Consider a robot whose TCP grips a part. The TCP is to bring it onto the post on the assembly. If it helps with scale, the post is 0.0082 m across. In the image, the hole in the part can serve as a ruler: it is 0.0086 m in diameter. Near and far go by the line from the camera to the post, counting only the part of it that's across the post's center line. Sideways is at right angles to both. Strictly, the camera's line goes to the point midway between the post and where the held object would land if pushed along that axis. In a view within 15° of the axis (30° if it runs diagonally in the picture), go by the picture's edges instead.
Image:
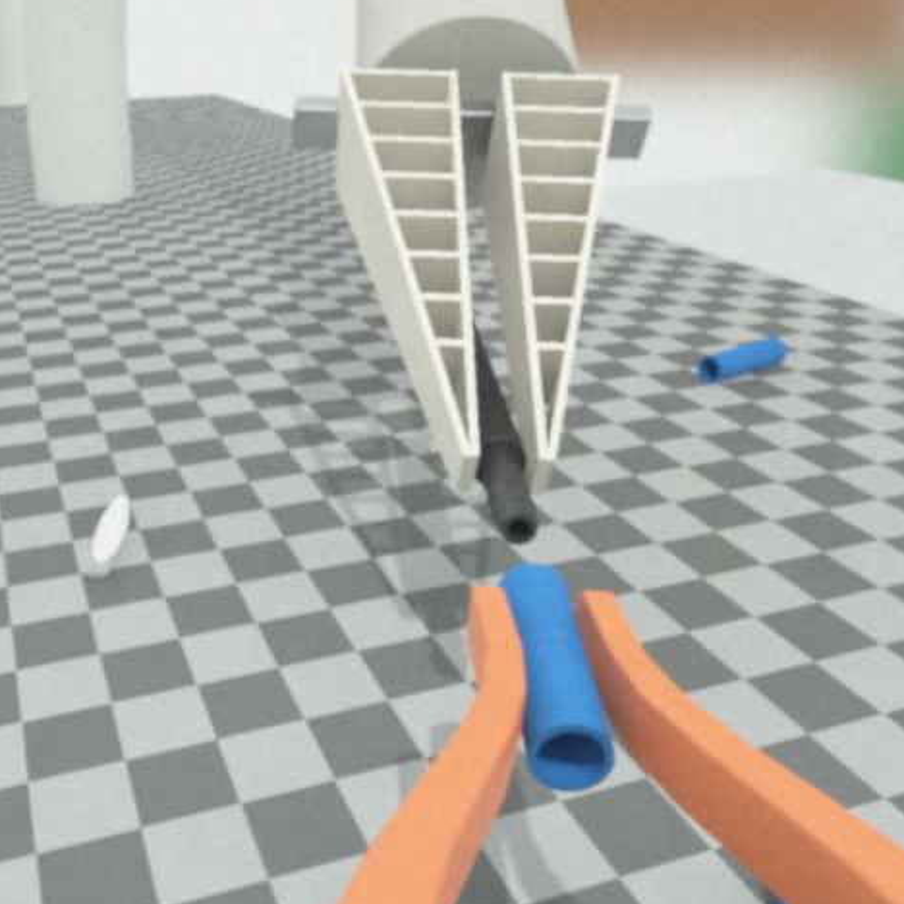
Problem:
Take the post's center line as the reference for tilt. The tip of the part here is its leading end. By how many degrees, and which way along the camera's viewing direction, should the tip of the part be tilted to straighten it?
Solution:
2° toward the camera
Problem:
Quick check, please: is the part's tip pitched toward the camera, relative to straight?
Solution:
No
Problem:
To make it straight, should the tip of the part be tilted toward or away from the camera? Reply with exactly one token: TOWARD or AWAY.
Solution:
TOWARD
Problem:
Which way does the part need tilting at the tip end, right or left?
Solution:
Left
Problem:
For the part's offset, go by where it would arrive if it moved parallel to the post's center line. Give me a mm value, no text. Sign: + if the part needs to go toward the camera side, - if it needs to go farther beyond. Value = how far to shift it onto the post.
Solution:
1.1
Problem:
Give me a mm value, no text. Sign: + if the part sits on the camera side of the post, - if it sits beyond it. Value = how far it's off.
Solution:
-1.1
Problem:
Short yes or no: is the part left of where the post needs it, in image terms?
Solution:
Yes
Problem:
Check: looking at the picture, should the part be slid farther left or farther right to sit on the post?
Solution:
Farther right
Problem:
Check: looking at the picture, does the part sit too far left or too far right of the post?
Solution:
Too far left
